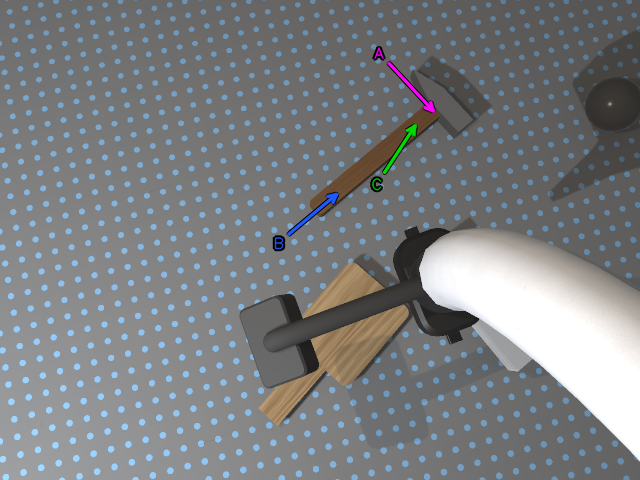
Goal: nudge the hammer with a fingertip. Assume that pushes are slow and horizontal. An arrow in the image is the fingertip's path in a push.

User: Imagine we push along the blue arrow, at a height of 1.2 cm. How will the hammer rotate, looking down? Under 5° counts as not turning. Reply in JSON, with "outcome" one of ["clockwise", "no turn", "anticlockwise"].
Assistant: {"outcome": "no turn"}
